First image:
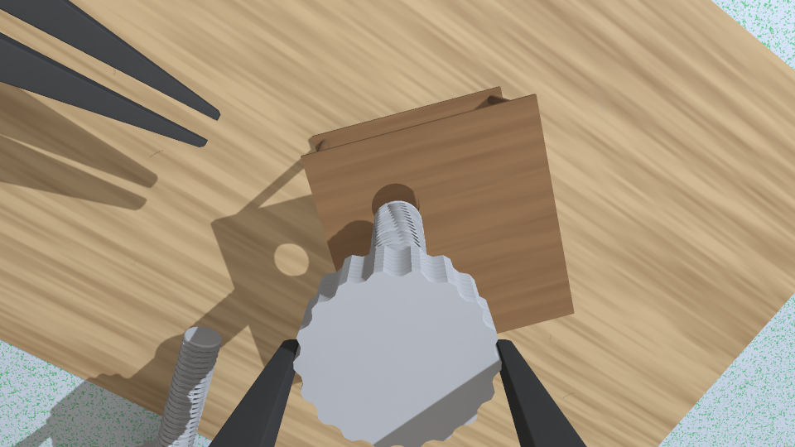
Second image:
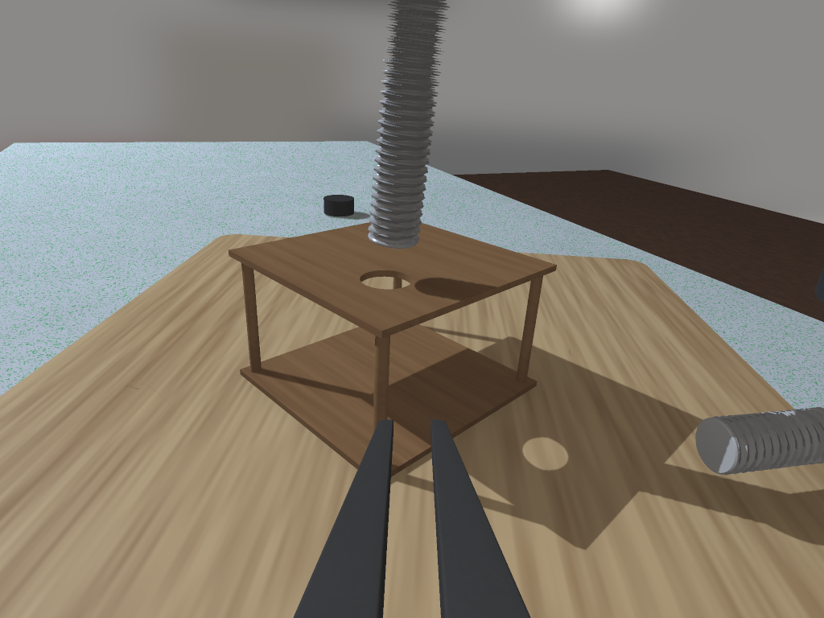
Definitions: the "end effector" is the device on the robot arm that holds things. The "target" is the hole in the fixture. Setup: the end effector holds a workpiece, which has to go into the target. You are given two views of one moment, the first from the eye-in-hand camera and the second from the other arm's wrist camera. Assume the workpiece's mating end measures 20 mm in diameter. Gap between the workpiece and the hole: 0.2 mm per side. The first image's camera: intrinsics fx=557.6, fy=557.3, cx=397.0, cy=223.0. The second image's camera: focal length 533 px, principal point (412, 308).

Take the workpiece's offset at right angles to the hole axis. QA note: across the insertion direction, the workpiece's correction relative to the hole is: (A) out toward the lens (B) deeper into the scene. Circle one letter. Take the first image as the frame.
A

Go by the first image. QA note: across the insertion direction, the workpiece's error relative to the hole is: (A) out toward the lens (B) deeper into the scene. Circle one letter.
B

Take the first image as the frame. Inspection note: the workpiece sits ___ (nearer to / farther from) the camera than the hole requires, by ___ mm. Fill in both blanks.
Farther from, 2 mm

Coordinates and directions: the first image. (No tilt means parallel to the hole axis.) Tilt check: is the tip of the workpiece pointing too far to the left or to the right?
right

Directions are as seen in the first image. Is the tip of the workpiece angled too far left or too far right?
Too far right

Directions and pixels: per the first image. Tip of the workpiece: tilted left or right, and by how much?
Right by 4.5°
